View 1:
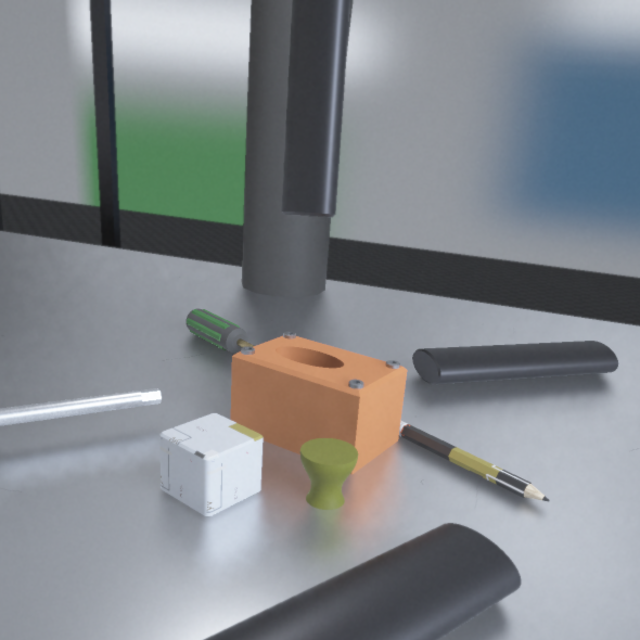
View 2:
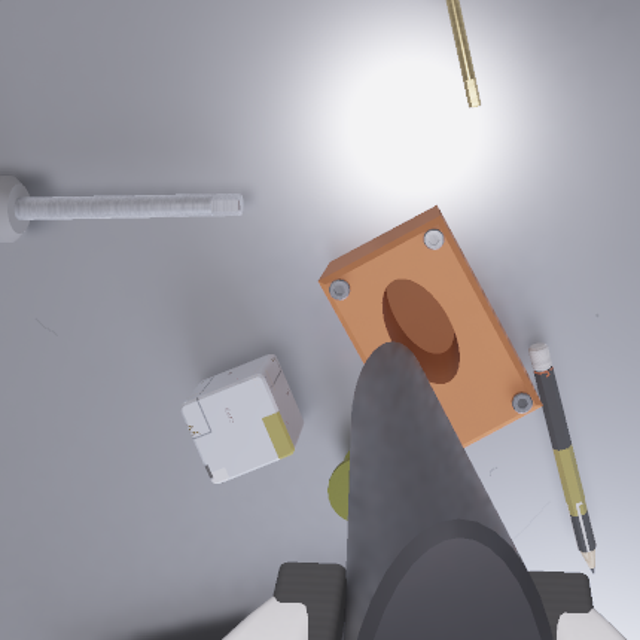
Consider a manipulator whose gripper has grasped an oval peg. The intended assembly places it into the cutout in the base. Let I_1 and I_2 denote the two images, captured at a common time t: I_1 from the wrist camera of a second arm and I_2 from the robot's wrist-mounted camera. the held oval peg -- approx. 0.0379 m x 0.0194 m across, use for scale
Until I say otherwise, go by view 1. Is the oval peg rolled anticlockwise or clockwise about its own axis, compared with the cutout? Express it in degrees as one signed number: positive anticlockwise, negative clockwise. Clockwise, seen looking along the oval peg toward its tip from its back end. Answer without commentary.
-30.0
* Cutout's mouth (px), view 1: (309, 356)
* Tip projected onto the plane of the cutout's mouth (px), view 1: (298, 361)
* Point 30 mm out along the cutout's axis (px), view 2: (422, 356)
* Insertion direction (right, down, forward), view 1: [-0.07, 0.92, 0.38]
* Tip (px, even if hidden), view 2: (390, 418)

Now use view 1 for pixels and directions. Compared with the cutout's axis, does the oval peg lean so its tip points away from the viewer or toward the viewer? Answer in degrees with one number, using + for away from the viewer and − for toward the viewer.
-8.9

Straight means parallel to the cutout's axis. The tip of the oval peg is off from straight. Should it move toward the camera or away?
away

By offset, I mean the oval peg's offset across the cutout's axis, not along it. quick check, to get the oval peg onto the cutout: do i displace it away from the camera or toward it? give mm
away from the camera, 8 mm

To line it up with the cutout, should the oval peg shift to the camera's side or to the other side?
the other side
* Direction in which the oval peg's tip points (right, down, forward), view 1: [-0.07, 0.97, 0.24]
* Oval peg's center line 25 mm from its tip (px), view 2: (395, 441)
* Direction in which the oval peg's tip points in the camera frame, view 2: [-0.11, 0.06, 0.99]
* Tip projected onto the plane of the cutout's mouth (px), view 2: (396, 345)
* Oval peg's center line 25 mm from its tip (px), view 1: (311, 156)
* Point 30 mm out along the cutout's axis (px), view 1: (313, 297)
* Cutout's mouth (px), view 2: (421, 331)
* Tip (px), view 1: (307, 215)

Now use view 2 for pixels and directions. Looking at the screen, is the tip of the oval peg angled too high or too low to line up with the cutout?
Too low

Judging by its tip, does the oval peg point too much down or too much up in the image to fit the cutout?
down
